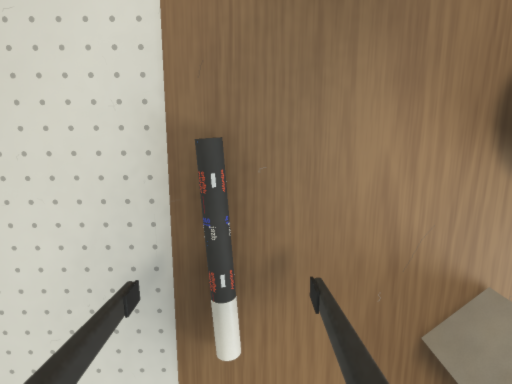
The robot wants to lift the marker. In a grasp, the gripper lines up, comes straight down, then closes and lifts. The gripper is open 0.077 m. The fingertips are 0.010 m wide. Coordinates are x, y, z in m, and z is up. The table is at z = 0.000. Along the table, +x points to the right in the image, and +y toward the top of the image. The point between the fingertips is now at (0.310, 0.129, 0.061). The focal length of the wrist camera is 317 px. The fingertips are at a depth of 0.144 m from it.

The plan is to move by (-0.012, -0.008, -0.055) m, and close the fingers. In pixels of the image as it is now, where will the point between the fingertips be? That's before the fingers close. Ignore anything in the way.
(213, 257)

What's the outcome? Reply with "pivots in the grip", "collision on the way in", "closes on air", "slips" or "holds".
holds

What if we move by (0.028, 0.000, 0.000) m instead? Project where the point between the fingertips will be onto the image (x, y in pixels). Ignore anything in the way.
(286, 287)

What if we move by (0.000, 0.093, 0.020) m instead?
(214, 61)
